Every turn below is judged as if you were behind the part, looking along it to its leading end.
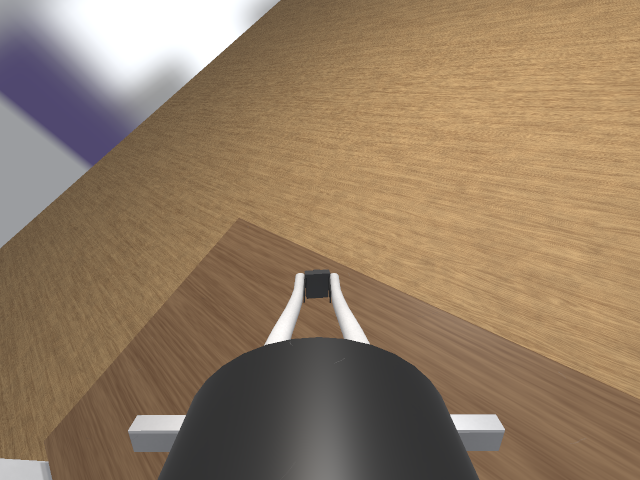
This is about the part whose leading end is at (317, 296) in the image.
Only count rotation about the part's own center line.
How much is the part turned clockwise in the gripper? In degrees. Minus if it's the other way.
-8
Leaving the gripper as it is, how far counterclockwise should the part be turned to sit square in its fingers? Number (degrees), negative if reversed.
-8
